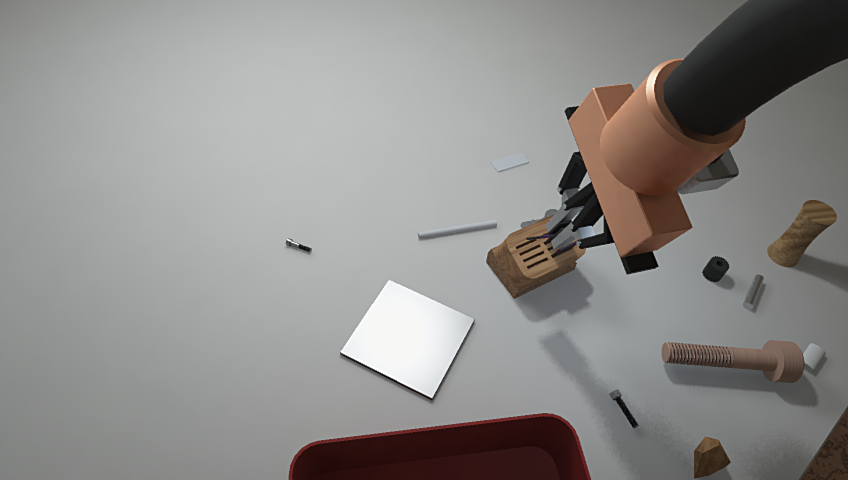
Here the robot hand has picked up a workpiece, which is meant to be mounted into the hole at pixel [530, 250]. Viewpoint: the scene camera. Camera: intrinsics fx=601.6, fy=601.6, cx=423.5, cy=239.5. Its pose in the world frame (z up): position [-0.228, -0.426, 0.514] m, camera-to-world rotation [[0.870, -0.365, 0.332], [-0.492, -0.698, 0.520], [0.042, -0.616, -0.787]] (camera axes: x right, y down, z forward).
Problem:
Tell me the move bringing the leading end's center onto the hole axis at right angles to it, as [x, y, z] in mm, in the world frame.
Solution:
[9.7, -0.9, -0.3]
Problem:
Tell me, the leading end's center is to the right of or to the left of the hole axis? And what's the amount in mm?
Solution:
Left, 9.0 mm
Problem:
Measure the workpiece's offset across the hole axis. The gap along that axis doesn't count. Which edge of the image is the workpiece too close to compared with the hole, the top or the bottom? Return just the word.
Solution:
bottom
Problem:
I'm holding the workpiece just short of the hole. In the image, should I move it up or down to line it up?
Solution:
up
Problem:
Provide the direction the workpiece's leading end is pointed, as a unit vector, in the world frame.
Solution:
[-0.06, 0.63, -0.77]
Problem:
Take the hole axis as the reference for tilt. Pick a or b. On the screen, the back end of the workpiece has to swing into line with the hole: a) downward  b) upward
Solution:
b
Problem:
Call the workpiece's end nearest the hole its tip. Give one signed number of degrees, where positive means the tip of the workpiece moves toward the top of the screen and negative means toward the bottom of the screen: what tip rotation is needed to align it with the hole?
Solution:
-17
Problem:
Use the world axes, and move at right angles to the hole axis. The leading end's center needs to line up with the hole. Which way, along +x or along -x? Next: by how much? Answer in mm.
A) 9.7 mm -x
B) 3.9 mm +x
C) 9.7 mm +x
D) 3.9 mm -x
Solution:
C
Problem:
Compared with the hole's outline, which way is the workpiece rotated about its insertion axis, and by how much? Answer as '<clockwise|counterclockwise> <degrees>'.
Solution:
clockwise 13
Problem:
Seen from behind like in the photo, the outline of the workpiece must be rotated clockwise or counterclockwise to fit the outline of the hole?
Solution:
counterclockwise
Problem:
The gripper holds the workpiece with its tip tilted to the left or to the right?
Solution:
The tip is tilted to the left.
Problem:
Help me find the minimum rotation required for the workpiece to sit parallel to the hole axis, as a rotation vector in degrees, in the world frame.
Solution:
[-21, -3, -1]
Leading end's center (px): [537, 237]
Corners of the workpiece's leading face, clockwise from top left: [525, 237], [548, 234], [548, 236], [526, 240]
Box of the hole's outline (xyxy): [519, 244, 541, 255]
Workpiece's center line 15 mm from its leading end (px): [546, 236]
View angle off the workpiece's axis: 34°
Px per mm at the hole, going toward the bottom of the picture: 1.0
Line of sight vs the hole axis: 30°
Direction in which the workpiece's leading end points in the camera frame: [-0.39, 0.06, 0.92]
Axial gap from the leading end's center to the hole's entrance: 41.2 mm
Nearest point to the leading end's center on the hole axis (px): [546, 234]
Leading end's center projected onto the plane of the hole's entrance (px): [521, 252]
